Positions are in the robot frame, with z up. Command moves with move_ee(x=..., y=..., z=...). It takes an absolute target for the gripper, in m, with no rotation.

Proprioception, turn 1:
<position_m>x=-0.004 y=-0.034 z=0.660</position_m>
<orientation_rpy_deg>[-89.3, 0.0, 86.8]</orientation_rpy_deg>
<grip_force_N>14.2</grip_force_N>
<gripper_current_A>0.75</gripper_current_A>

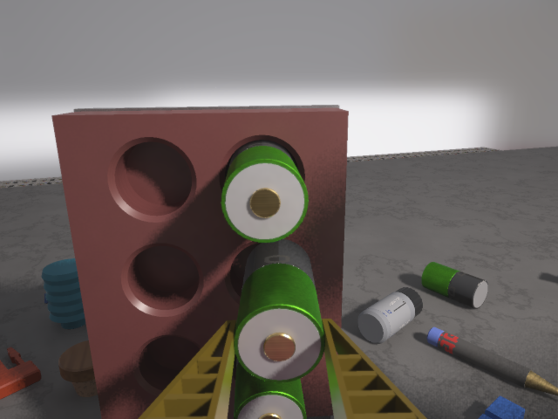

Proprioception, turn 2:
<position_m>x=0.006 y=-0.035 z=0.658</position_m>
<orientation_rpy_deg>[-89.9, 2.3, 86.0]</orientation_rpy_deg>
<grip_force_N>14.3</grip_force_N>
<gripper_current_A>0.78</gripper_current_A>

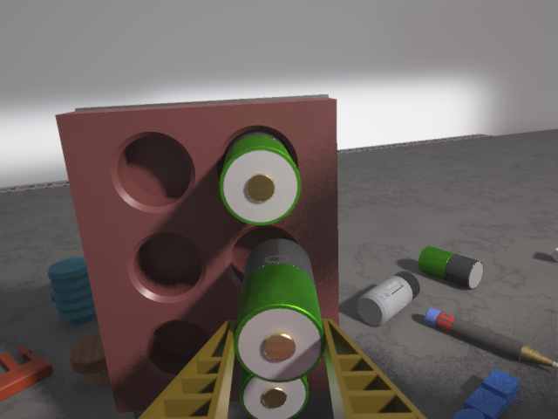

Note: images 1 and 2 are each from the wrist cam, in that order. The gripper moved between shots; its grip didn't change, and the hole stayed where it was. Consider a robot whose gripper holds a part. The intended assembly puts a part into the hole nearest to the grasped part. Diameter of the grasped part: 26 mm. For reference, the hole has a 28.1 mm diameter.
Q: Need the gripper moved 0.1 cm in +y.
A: move_ee(x=0.006, y=-0.034, z=0.658)
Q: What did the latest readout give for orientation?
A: [-89.9, 2.3, 86.0]
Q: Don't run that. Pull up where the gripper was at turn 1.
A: x=-0.004 y=-0.034 z=0.660
